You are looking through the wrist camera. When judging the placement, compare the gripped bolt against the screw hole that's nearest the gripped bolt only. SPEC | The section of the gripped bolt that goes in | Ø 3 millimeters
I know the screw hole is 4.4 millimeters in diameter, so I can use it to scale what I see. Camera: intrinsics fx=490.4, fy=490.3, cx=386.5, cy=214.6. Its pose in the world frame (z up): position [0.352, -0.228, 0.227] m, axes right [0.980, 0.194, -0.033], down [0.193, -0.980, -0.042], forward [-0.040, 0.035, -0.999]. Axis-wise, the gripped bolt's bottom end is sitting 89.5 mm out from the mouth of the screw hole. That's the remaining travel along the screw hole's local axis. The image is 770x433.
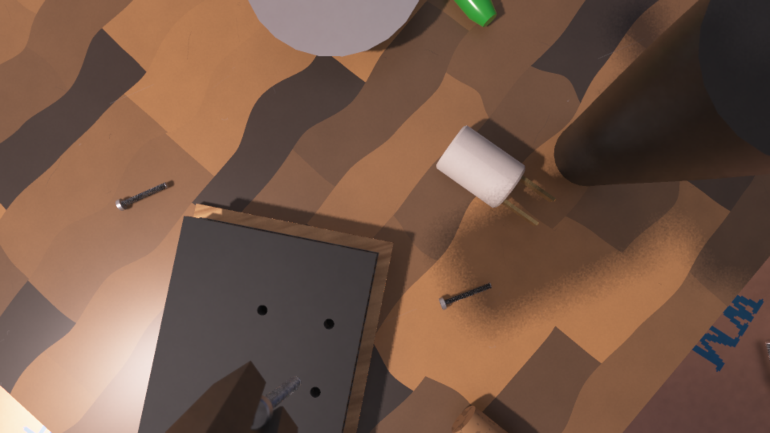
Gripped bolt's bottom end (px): [295, 382]
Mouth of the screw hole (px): [329, 324]
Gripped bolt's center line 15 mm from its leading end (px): [271, 400]
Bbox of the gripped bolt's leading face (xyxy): [288, 376, 301, 389]
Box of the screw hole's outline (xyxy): [323, 318, 334, 329]
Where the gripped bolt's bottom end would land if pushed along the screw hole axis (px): [343, 317]
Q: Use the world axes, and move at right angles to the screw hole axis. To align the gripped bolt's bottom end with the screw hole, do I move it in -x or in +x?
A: -x
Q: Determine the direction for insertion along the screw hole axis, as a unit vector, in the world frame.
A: [0.00, 0.00, -1.00]
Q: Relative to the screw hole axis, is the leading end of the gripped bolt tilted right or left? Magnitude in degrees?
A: 4.9° right
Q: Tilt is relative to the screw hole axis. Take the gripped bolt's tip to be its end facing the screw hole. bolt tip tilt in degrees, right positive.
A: 4.9
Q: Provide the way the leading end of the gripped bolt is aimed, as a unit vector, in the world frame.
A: [0.10, -0.05, -0.99]
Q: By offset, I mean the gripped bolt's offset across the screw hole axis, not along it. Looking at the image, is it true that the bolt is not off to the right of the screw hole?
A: No
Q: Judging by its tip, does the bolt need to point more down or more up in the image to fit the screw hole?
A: up
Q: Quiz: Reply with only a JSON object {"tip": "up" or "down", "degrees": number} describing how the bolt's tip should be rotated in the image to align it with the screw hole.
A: {"tip": "up", "degrees": 3.9}
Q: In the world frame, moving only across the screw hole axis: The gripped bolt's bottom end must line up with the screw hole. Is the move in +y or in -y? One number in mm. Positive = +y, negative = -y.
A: -4.0
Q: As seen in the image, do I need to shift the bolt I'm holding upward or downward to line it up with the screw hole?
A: downward
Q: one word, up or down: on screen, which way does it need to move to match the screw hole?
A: down
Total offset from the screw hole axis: 6.5 mm
